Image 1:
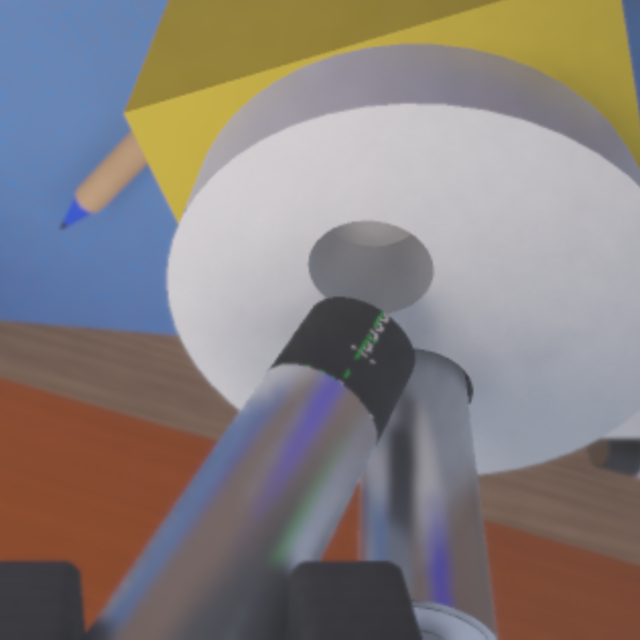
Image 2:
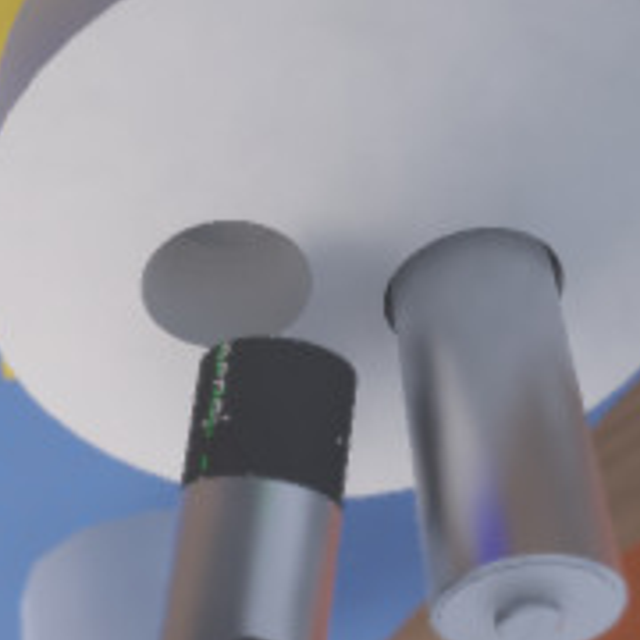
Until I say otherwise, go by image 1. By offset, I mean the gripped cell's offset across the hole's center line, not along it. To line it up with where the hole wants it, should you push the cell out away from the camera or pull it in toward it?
Pull in
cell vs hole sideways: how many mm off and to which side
1 mm, left
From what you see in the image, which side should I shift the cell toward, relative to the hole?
The right
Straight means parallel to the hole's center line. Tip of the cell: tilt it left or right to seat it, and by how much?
Left by 19.8°
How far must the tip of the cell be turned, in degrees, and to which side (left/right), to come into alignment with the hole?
19.8 degrees, left
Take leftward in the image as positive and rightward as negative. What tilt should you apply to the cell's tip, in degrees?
19.8°
